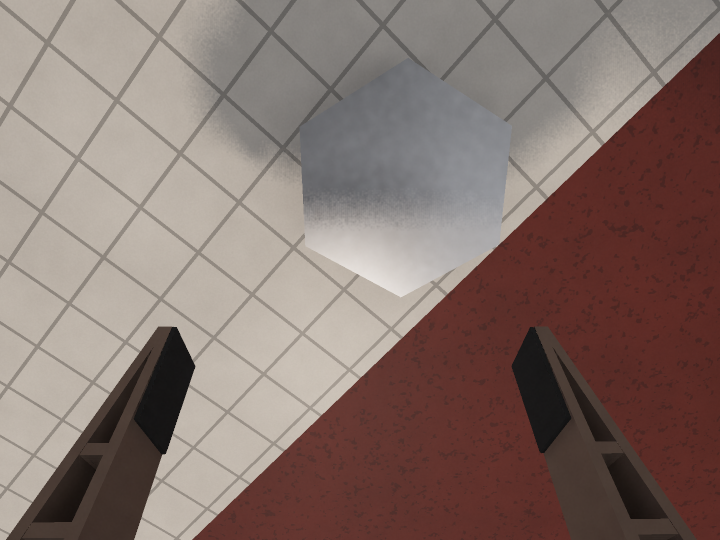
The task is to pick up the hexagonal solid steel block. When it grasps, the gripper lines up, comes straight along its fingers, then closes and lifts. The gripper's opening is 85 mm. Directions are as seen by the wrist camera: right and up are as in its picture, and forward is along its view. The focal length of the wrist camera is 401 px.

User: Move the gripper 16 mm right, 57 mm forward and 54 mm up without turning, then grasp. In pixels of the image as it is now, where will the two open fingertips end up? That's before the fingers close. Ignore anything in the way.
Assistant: [289, 181] and [503, 183]

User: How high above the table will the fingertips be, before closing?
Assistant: 9 mm

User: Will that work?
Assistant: Yes

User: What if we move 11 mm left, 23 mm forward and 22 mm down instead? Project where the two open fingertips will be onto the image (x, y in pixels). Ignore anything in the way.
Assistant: [183, 403] and [456, 402]

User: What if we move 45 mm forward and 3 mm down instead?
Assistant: [239, 330] and [470, 330]
